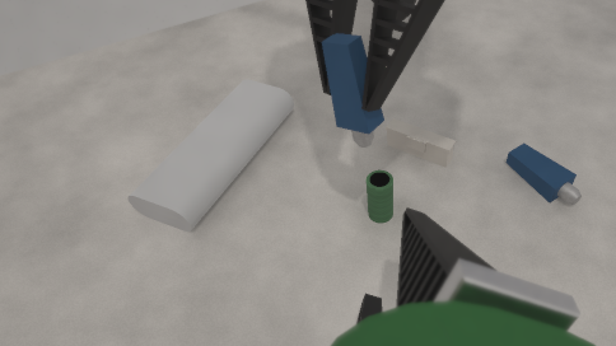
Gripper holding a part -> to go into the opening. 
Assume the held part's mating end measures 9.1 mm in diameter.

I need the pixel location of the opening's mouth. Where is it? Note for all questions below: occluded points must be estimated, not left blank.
(379, 179)

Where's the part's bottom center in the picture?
(365, 143)

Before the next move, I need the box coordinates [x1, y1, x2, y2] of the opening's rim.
[369, 172, 389, 186]

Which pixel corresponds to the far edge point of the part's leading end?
(365, 139)

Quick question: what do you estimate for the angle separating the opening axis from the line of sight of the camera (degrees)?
43

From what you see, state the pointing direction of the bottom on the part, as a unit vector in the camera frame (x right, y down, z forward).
[0.16, 0.72, 0.68]

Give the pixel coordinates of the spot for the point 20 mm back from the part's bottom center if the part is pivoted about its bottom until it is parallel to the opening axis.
(362, 105)

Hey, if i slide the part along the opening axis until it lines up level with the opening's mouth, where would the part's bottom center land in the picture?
(368, 190)

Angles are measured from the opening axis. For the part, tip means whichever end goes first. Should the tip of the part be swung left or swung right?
It should be swung left.

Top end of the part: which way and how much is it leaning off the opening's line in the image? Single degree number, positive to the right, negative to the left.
-8°

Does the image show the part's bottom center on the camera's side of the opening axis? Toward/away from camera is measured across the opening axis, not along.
yes

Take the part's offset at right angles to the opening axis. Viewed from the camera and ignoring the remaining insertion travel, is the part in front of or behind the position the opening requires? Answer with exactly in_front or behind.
in_front

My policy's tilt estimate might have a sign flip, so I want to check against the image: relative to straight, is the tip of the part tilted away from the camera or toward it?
The tip is tilted toward the camera.
